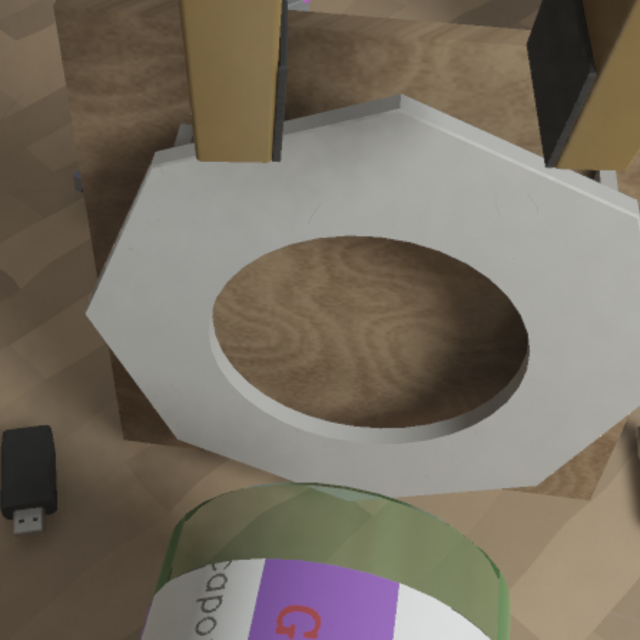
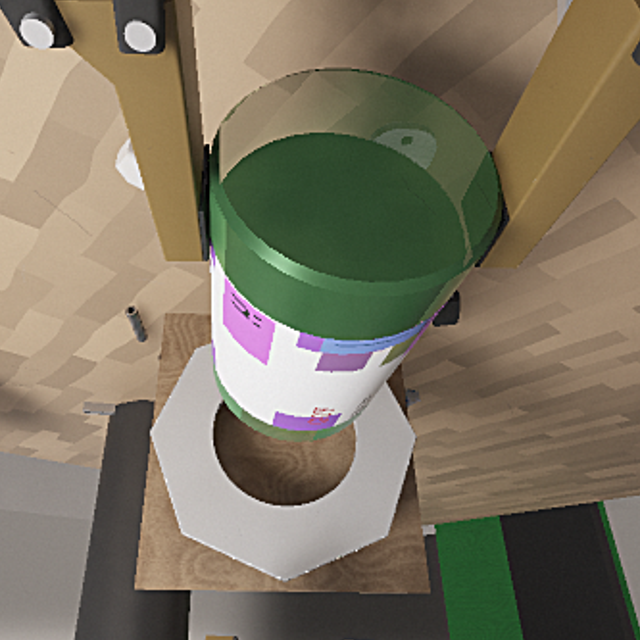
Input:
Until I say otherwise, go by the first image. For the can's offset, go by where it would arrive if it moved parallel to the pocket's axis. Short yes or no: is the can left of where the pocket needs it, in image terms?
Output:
Yes
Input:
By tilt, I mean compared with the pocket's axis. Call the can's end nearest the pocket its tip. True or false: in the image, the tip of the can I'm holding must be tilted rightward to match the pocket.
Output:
False
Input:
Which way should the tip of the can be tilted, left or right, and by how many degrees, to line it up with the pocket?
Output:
Left, 3 degrees
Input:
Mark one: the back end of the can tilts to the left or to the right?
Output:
left
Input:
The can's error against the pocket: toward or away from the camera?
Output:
Away
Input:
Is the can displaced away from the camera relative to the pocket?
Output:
Yes
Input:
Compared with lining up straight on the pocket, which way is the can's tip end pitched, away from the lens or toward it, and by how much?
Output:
Away from the lens, 2°
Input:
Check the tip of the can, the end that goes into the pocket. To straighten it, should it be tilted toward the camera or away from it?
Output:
Toward the camera
